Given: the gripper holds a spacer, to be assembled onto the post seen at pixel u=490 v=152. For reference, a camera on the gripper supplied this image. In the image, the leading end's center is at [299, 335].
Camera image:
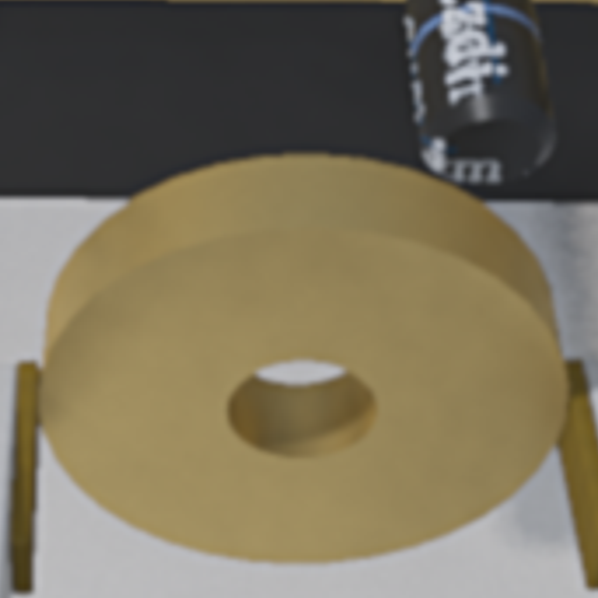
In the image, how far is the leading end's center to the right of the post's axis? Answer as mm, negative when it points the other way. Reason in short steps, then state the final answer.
Leading end at [299, 335], post at [490, 152]
Gap along the axis ≈ 12.0 mm
Pushed straight on, it lands at [293, 213]
Its miss has a component of 201.5 px to the left
Scale that way ≈ 12.71 px/mm
Offset = 201.5 / 12.71 = 15.9 mm
Answer: -15.9
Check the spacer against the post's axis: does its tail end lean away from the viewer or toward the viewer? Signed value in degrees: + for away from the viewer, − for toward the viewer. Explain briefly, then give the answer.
If it were straight, the spacer would be seen about 54° from end-on
It's seen about 49° from end-on
Its tail end leans 54 - 49 = 5° toward the viewer, so its leading end points away from the viewer
Answer: -5
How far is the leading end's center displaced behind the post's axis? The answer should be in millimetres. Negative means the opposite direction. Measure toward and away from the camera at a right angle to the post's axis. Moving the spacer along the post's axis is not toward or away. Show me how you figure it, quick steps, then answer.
Leading end at [299, 335], post at [490, 152]
Gap along the axis ≈ 12.0 mm
Pushed straight on, it lands at [293, 213]
Its miss has a component of 44.3 px away from the viewer
Scale that way ≈ 8.18 px/mm
Offset = 44.3 / 8.18 = 5.4 mm
Answer: 5.4
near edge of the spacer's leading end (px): [272, 154]
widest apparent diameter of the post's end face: 102 px
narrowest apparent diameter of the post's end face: 66 px
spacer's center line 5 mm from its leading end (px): [301, 387]
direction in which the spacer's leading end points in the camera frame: [0.01, -0.66, 0.75]
